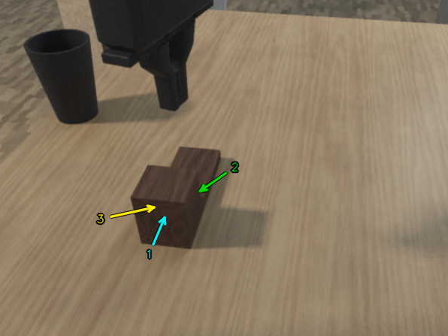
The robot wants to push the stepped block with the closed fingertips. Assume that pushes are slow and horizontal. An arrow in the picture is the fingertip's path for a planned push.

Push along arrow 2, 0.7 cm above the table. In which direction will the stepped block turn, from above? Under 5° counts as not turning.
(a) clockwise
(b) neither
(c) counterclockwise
c
